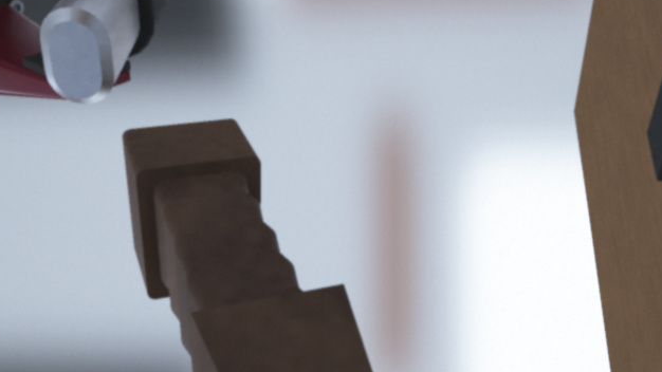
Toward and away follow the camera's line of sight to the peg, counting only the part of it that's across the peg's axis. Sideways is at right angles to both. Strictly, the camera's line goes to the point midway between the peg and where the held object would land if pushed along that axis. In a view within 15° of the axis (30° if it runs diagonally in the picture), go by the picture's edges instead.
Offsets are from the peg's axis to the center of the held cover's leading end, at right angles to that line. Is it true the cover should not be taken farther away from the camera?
Yes
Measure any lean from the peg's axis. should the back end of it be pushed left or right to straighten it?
left
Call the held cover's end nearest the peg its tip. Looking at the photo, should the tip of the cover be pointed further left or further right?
It should be pointed further right.
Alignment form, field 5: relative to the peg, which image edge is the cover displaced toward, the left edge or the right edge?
Right edge
